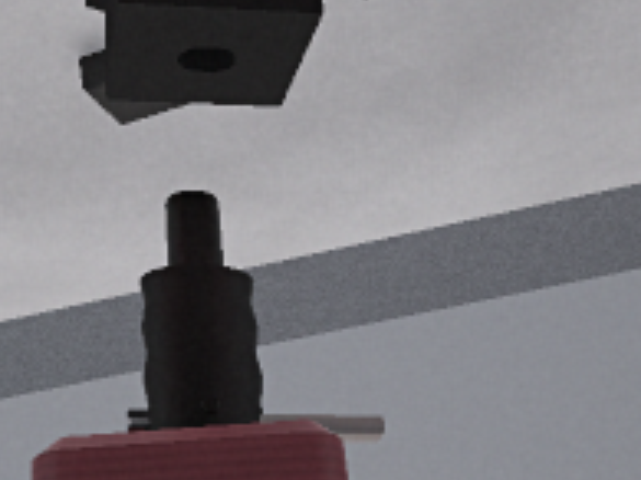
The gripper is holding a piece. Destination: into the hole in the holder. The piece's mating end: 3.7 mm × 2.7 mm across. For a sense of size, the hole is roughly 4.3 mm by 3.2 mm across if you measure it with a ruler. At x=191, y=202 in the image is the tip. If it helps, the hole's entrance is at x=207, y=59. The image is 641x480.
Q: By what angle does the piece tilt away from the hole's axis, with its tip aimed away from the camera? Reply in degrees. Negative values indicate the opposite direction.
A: 15
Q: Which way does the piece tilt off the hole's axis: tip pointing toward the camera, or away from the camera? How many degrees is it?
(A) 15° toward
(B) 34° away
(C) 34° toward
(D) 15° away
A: D
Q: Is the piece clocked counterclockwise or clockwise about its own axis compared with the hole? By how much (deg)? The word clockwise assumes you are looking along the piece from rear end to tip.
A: Can't tell exactly from this view: somewhere between 18° clockwise and 10° counterclockwise. I'd look again from closer, or from another side.
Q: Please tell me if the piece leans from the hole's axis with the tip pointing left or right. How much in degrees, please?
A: Left, 1°
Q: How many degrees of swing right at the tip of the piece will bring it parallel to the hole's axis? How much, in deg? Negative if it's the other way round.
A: 1
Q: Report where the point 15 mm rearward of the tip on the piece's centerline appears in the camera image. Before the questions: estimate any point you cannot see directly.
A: x=204, y=394
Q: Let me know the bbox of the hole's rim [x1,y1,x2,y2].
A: [177, 47, 236, 71]
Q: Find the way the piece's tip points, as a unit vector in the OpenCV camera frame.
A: [-0.05, -0.87, 0.49]
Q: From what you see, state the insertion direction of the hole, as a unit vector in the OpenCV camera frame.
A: [-0.03, -0.97, 0.25]
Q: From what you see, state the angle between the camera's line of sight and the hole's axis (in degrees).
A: 59°
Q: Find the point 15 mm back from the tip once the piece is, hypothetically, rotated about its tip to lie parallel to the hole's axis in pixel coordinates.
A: x=199, y=415
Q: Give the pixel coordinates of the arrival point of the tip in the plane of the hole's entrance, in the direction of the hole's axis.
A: x=186, y=58
